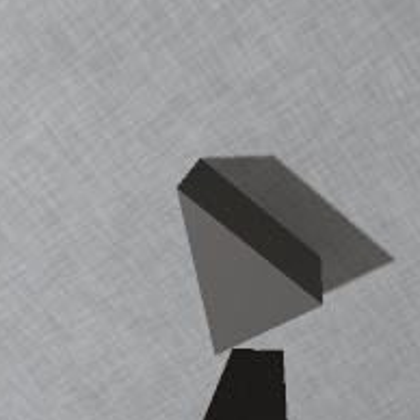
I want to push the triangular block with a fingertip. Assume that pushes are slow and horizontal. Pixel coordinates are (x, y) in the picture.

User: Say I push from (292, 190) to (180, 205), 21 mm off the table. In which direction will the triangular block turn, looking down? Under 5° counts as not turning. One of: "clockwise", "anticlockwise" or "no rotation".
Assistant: anticlockwise

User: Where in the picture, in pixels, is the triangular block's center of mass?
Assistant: (245, 261)

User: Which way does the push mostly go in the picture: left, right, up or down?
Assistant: left
